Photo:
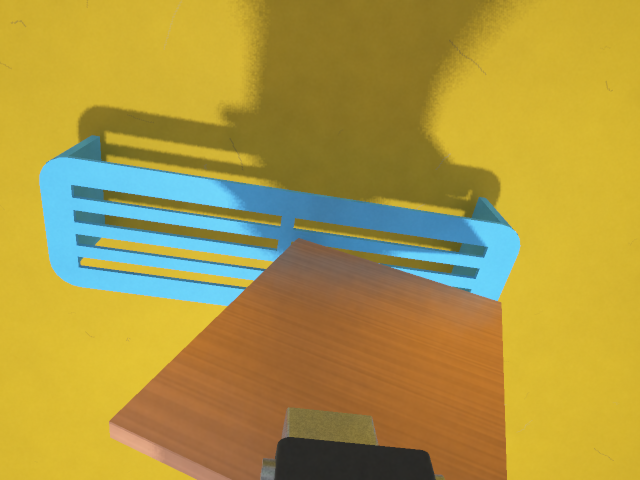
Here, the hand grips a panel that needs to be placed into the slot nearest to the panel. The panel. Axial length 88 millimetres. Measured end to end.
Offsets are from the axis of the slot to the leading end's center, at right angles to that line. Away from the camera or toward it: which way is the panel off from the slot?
toward
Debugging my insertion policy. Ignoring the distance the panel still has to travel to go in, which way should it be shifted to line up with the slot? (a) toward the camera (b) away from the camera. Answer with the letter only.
b
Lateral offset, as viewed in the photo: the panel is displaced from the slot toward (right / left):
Right
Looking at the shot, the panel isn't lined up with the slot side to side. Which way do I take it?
Left
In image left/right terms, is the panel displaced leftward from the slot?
No
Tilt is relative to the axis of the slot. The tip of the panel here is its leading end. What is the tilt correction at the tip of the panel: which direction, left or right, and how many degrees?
Left, 18.0°
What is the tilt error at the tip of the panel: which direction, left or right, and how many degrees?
Right, 18.0°
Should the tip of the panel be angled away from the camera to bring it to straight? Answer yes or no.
no
